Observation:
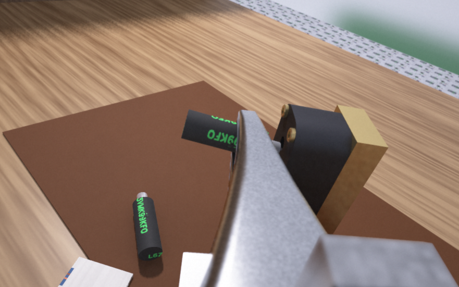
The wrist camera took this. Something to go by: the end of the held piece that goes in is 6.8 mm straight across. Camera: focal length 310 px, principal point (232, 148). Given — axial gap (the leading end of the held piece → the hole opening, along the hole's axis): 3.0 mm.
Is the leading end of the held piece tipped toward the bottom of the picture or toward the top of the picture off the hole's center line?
down

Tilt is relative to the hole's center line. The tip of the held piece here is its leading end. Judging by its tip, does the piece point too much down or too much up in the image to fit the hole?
down

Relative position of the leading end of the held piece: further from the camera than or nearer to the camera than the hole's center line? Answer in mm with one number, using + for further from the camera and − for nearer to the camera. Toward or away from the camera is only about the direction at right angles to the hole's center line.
-5.8
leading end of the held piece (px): (278, 149)
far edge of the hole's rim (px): (279, 143)
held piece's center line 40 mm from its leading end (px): (196, 126)
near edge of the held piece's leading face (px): (280, 149)
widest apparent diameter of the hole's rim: 14 px
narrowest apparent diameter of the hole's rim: 4 px
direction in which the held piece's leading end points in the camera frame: [0.95, 0.25, 0.18]
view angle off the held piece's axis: 72°
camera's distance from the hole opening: 15.5 cm
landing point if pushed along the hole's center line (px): (284, 150)
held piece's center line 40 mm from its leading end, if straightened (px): (194, 136)
